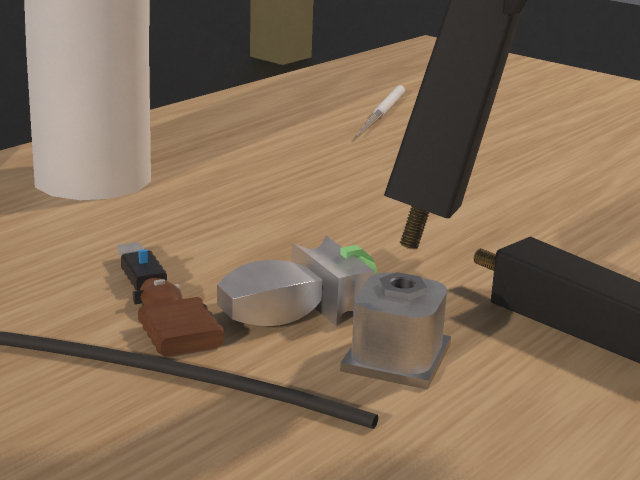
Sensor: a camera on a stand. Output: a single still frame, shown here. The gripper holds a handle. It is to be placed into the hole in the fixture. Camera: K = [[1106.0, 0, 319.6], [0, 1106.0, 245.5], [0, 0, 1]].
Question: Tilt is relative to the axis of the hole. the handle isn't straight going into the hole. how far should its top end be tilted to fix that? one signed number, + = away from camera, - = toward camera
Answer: -5.7°

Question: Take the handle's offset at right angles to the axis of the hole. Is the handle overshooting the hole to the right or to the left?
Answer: right

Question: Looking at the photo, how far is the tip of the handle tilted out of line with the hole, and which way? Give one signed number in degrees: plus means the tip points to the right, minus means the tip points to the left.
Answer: -13.0°

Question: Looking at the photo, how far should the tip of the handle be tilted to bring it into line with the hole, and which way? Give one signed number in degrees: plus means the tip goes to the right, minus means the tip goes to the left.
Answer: 13.0°

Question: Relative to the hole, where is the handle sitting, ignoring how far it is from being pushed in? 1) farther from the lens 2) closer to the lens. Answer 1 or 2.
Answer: 2
